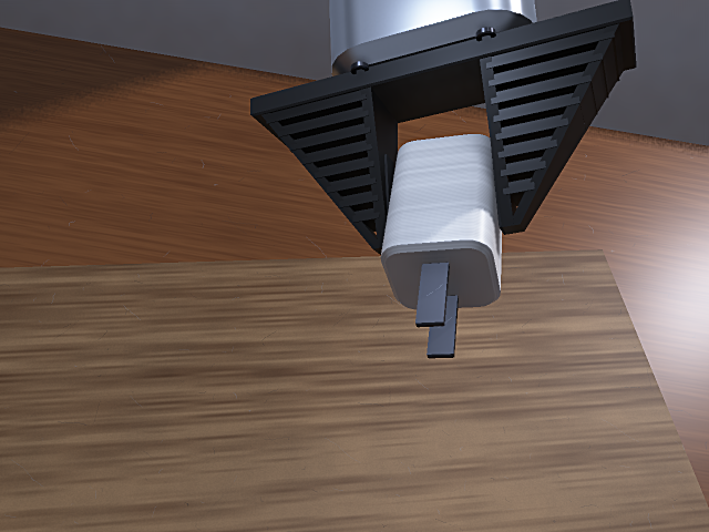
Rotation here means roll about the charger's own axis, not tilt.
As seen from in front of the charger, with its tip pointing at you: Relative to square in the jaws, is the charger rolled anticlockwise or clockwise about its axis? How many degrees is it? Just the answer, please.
6 deg clockwise
